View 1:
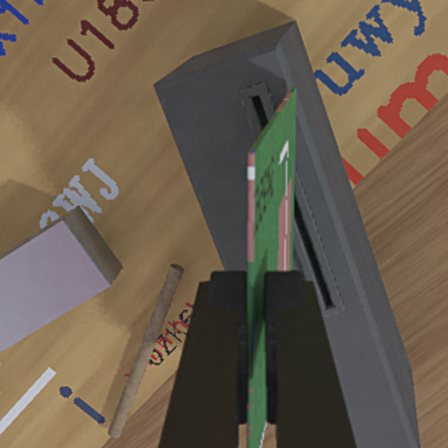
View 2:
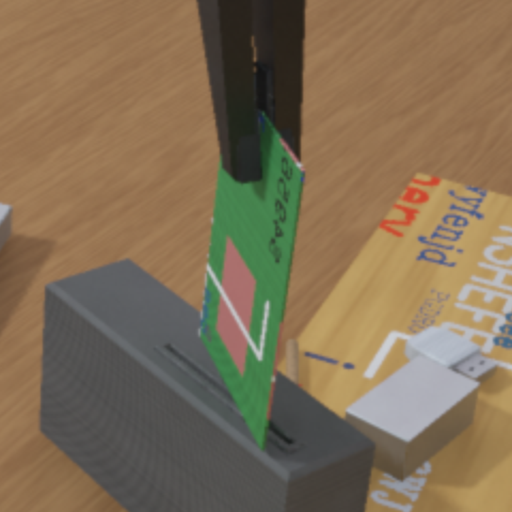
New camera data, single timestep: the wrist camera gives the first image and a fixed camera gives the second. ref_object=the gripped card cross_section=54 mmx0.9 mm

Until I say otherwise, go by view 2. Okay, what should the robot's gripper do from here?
Swing the gripped card's tail end 2° farther from the camera, pivoting on its leading end. Twist it 20° counterclockwise, as seen from its tail end. Shift the gripped card 1 mm left and 1 mm farther from the camera. Then guide it straight in.
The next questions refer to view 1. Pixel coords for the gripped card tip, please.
(292, 201)
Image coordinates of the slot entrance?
(293, 205)
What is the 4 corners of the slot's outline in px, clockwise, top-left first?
(251, 99), (259, 96), (332, 304), (325, 306)
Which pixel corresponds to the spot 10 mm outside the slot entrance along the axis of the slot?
(290, 217)
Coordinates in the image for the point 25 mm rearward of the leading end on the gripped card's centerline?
(283, 228)
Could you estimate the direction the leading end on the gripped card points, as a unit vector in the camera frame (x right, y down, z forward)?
[0.09, -0.30, 0.95]
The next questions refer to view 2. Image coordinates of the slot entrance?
(227, 391)
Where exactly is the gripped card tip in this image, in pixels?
(230, 390)
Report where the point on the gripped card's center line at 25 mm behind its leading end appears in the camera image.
(240, 316)
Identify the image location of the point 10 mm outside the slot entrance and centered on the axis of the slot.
(230, 362)
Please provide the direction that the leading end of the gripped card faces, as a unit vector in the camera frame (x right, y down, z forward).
[-0.11, 0.85, 0.52]
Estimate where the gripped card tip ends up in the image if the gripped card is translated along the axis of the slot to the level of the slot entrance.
(230, 394)
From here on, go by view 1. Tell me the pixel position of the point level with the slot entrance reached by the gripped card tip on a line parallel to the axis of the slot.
(292, 199)
